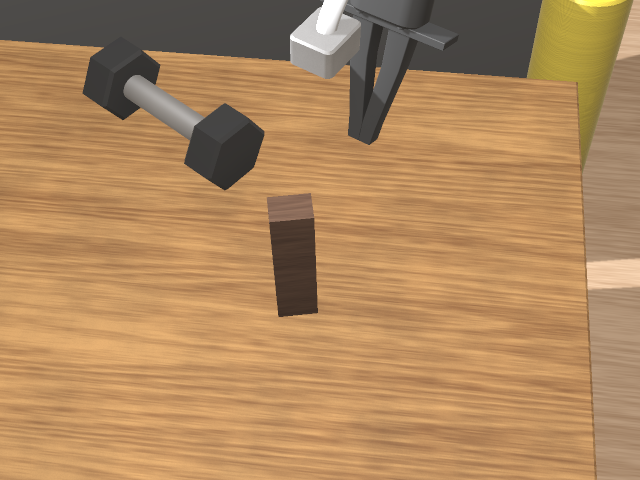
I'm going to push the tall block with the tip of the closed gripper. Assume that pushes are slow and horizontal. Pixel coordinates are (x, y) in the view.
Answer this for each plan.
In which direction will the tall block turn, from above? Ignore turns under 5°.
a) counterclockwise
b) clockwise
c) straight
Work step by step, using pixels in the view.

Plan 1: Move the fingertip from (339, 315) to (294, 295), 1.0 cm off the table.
Center of mass: (293, 258)
The line of the push goes through the center of mass.
That leaves almost no lever to turn it.
Answer: c
